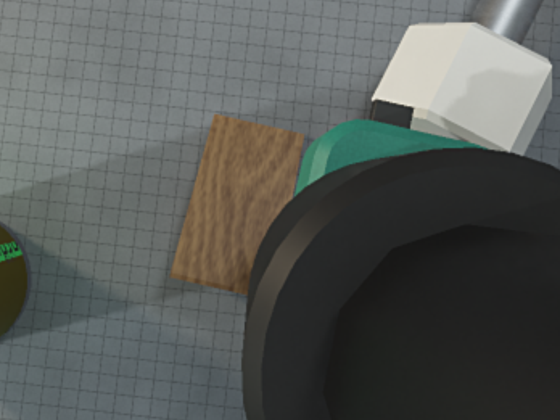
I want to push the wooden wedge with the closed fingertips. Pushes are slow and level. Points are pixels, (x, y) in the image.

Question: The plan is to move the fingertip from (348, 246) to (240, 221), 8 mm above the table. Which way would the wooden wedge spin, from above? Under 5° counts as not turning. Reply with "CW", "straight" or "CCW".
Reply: straight
